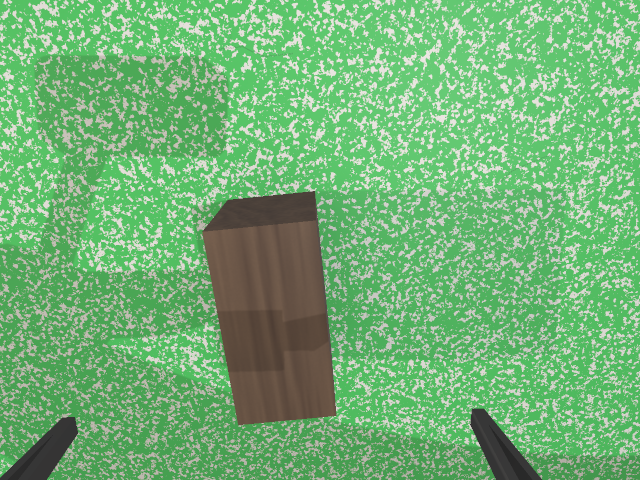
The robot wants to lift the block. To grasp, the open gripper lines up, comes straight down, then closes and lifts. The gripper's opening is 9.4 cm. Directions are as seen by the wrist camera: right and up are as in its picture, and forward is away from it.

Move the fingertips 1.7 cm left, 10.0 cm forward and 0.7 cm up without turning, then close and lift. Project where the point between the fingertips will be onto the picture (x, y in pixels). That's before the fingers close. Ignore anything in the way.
(258, 319)

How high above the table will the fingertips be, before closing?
2.3 cm

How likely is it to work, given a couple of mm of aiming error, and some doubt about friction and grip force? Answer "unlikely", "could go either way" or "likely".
likely
